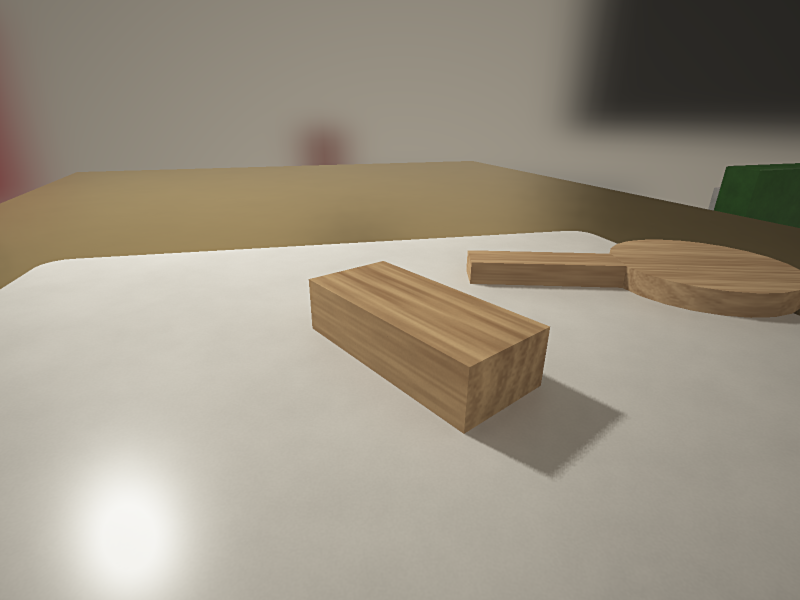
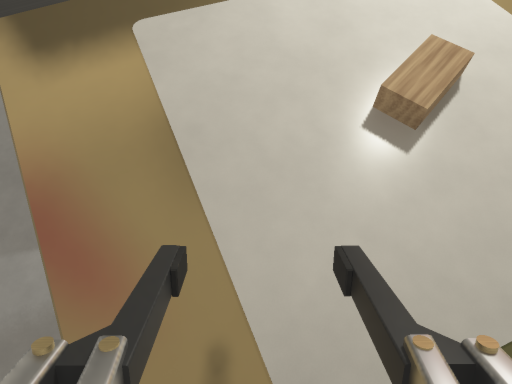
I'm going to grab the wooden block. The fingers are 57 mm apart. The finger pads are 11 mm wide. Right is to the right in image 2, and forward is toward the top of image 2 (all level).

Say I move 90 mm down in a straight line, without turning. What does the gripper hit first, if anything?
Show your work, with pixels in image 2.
Path of the gripper's tip: (260, 257) to (256, 314)
Height above the table: 107 mm to 17 mm
Nothing is in the way.
Answer: Nothing
